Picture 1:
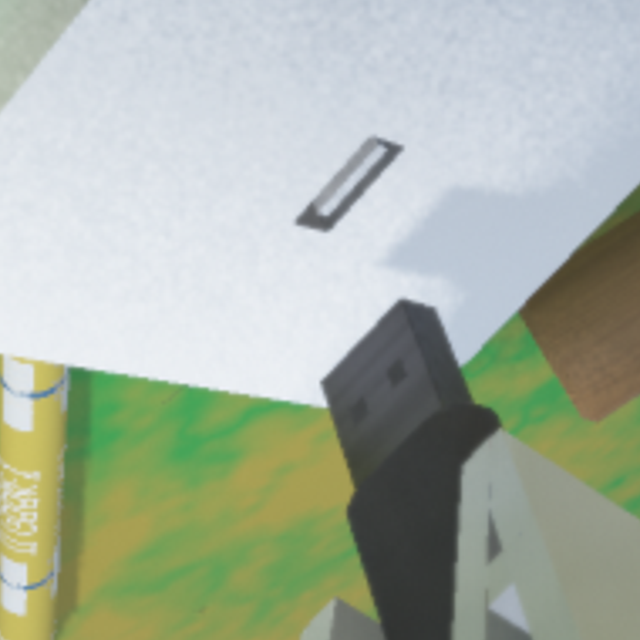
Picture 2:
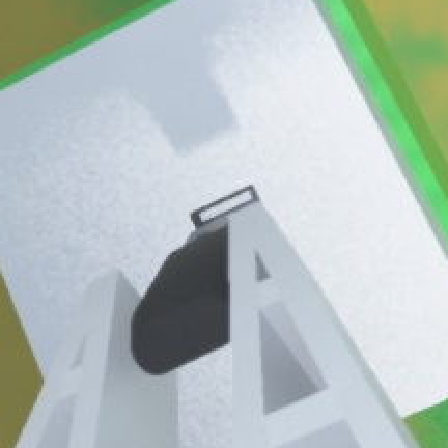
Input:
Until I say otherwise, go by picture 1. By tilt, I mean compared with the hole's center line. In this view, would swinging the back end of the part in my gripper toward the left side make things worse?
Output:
Yes
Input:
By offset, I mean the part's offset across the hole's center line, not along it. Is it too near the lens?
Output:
No
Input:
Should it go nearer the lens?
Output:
Yes
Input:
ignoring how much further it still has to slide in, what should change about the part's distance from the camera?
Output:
make it closer
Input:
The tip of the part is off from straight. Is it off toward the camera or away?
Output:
away
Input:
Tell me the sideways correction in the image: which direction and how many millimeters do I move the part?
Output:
Right, 4 mm
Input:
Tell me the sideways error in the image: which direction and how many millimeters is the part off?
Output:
Left, 4 mm
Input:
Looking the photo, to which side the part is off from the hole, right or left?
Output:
Left
